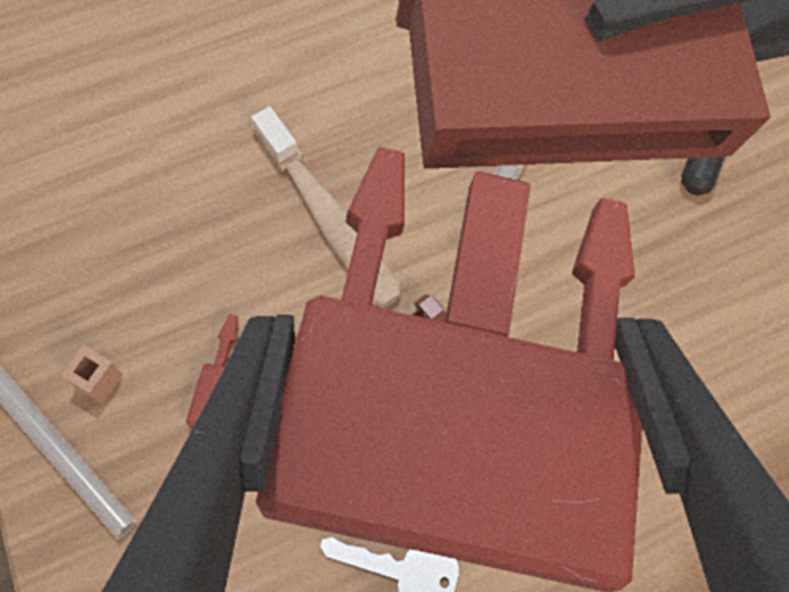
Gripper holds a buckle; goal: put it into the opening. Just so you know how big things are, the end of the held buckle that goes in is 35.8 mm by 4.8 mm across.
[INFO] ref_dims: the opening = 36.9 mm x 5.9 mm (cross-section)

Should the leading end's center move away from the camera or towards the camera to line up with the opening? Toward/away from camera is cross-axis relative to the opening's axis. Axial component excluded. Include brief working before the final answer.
Leading end at [499, 182], opening at [594, 143]
Gap along the axis ≈ 4.8 mm
Pushed straight in, it lands at [494, 148]
Its miss has a component of 11.3 px towards the camera
Scale that way ≈ 2.94 px/mm
Offset = 11.3 / 2.94 = 3.8 mm
=> Away
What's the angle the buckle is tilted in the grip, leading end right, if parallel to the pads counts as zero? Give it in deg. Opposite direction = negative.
10
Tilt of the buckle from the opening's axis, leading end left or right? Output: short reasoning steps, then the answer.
Leading end at [499, 182]
30 mm back along its center line: [461, 419]
If it were straight, that would be at [533, 427]
The difference has a component of 67.6 px left
At about 8.84 px/mm, that's 67.6 / 8.84 = 7.6 mm
Its tail end leans asin(7.6 / 30) = 15° that way, so its leading end points right
=> Right
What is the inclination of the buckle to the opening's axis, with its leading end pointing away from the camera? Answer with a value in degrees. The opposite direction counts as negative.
8
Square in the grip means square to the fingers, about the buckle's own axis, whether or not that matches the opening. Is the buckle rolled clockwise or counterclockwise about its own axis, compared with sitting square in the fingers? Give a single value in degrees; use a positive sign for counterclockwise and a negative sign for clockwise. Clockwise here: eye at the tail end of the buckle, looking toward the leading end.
-7
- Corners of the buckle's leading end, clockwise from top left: [377, 146], [628, 203], [617, 218], [374, 163]
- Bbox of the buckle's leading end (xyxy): [374, 146, 628, 218]
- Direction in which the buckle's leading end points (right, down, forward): [0.18, -0.85, 0.49]
